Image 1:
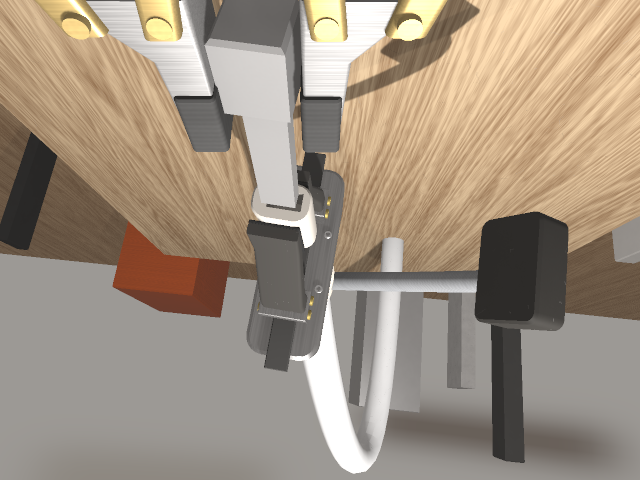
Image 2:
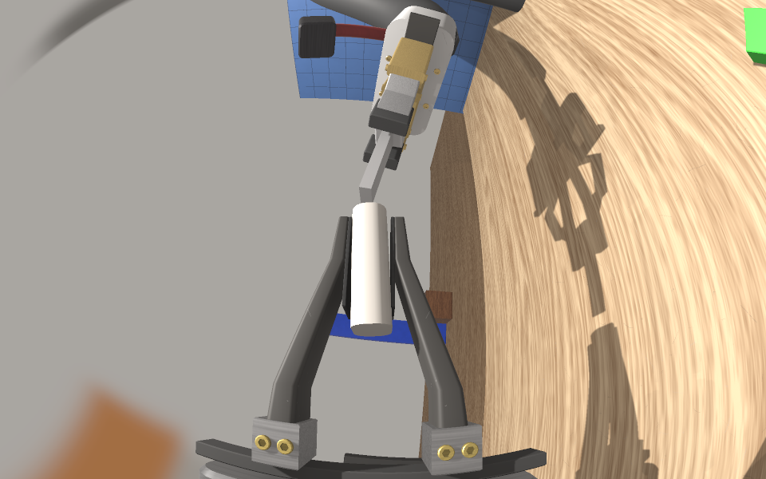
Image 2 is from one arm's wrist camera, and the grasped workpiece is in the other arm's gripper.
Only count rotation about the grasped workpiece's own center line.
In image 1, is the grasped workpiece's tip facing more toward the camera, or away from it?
Away
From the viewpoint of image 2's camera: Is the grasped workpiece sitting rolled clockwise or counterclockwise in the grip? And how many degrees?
Counterclockwise, 10.0 deg
